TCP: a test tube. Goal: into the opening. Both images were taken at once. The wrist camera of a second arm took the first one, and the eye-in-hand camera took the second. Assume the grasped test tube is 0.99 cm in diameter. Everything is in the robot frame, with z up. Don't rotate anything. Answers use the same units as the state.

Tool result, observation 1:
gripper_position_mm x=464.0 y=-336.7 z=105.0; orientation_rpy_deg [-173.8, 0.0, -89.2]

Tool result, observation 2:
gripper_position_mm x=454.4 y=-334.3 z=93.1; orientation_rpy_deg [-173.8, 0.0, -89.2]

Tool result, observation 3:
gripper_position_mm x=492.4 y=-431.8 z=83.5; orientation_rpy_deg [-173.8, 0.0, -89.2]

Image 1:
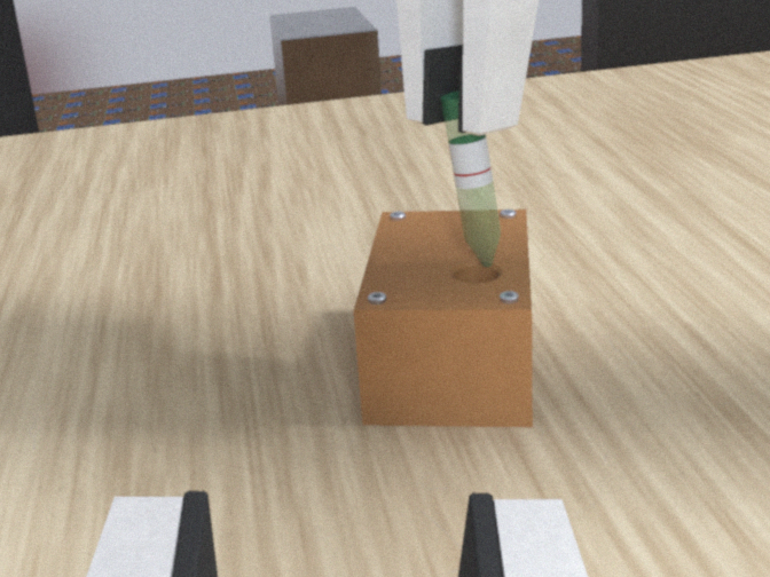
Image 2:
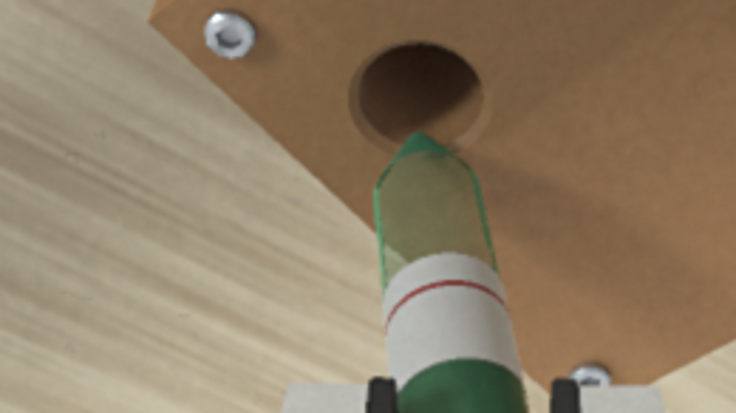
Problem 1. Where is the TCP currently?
x=492.4 y=-431.8 z=83.5

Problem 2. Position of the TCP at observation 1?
x=464.0 y=-336.7 z=105.0

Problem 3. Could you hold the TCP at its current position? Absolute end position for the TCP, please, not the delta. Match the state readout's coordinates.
x=492.4 y=-431.8 z=83.5

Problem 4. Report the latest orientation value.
[-173.8, 0.0, -89.2]
